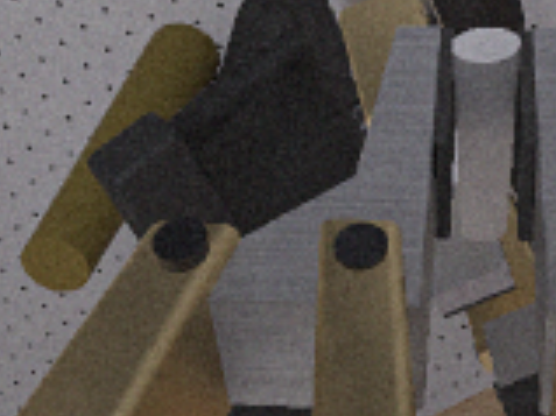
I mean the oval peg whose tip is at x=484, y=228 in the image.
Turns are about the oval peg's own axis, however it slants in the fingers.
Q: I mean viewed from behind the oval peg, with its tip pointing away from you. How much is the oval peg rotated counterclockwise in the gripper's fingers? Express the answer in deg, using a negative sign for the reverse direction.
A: 7
